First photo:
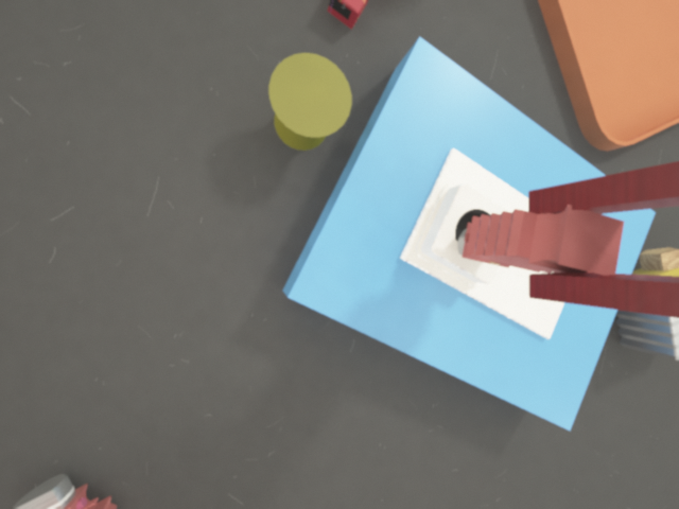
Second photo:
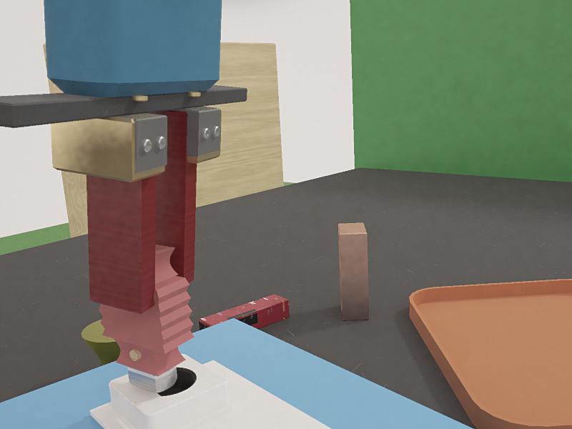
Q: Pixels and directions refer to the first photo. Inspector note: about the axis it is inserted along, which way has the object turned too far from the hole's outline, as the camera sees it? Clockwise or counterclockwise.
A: counterclockwise
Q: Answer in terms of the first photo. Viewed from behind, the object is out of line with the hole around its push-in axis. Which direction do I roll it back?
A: Clockwise
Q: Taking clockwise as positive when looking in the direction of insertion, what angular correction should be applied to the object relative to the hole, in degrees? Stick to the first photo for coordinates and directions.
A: 16°
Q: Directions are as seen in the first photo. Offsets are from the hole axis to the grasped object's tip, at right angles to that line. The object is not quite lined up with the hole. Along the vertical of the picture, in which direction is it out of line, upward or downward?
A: Downward
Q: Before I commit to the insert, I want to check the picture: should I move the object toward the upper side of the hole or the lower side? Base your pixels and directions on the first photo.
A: Move it toward the upper side in the picture.
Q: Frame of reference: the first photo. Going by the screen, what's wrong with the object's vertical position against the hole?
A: It's low
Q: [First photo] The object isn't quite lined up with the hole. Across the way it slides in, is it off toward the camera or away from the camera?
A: toward
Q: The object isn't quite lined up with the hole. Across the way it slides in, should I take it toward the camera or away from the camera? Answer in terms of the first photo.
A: away
